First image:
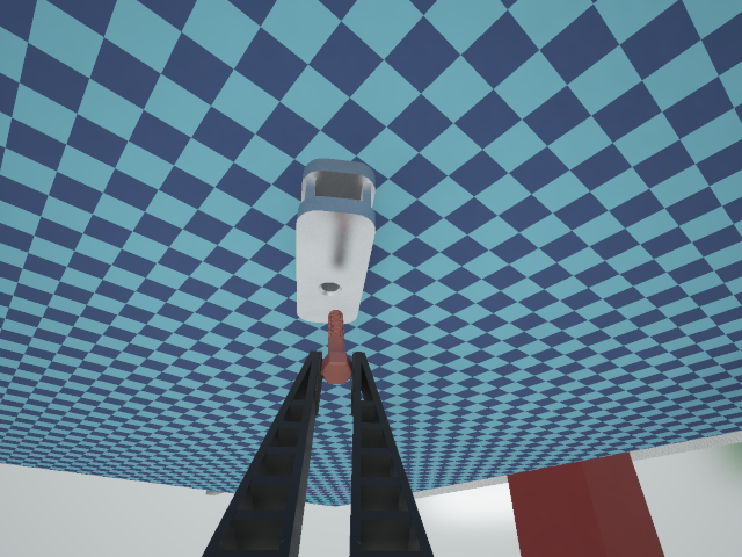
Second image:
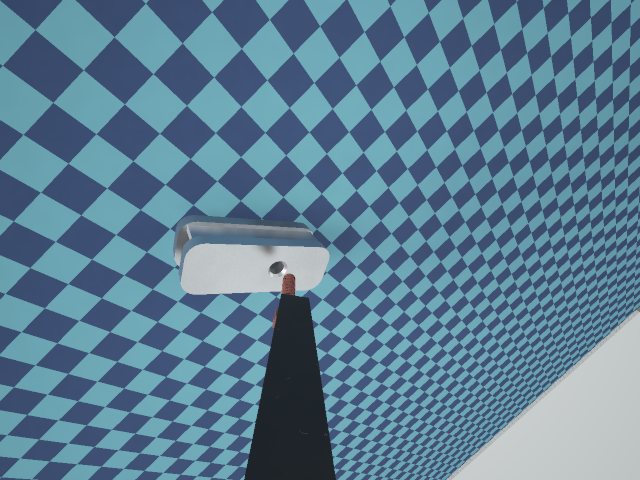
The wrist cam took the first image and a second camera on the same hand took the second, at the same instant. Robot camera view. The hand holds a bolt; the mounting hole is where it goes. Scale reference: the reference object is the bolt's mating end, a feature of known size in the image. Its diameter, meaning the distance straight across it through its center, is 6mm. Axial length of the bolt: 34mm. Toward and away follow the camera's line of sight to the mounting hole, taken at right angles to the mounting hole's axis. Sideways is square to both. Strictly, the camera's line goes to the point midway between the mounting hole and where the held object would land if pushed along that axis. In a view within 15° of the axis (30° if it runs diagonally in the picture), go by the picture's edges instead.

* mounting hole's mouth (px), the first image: (330, 289)
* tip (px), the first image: (335, 315)
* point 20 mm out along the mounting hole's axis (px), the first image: (326, 332)
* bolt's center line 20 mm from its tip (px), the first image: (336, 347)
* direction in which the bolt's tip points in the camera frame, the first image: [-0.09, -0.49, 0.87]
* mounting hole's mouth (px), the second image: (277, 269)
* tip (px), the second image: (289, 278)
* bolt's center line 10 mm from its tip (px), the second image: (288, 290)
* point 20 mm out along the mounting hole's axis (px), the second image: (293, 294)
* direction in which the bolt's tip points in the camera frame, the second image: [-0.04, -0.42, 0.91]
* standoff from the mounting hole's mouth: 11.9 mm
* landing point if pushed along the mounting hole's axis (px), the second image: (280, 264)
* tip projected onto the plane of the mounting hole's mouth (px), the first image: (337, 290)

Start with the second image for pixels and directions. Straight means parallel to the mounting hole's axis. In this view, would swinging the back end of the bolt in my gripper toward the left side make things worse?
Yes

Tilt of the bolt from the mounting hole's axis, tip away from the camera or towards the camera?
away

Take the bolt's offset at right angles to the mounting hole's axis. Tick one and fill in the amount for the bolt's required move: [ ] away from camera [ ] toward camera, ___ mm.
Away from camera, 2.0 mm

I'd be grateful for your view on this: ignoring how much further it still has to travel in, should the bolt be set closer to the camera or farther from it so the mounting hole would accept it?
farther

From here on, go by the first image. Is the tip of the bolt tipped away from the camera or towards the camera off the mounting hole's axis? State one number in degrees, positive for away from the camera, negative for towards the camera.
25

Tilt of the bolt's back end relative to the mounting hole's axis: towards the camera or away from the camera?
towards
